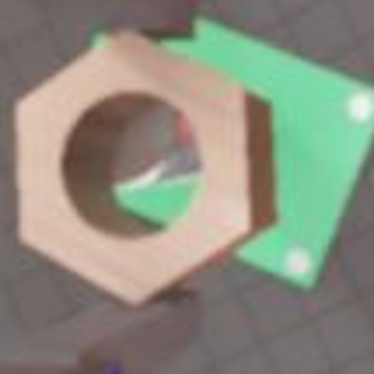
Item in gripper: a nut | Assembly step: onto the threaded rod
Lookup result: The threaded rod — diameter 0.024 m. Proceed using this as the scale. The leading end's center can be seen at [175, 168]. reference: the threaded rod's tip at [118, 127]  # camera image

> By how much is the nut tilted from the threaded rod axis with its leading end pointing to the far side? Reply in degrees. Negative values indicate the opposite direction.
-1
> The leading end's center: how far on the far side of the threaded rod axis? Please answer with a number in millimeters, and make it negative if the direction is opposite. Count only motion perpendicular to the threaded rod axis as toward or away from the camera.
-12
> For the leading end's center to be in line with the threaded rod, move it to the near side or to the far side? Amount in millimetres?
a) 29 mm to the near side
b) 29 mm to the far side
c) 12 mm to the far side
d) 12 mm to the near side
c
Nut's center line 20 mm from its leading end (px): [131, 165]
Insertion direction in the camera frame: [0.15, -0.02, 0.99]
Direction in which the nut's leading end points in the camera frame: [0.17, 0.04, 0.98]
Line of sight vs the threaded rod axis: 23°
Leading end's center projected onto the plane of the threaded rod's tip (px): [179, 168]
